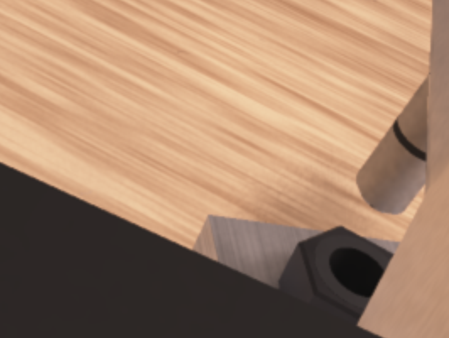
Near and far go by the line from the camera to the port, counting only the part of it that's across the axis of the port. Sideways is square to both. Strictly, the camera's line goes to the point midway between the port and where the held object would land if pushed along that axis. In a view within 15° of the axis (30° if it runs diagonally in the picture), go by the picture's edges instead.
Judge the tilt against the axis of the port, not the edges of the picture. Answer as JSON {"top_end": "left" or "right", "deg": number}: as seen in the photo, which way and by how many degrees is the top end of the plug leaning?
{"top_end": "right", "deg": 6}

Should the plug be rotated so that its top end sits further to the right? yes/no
no

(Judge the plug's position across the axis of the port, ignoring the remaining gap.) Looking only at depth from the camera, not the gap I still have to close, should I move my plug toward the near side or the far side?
Toward the near side.

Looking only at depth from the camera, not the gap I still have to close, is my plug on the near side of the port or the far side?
It's on the far side.

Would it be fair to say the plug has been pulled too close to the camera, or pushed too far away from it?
pushed

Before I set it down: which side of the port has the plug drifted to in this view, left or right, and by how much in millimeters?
Left, 2.1 millimeters

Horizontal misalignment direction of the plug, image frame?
left
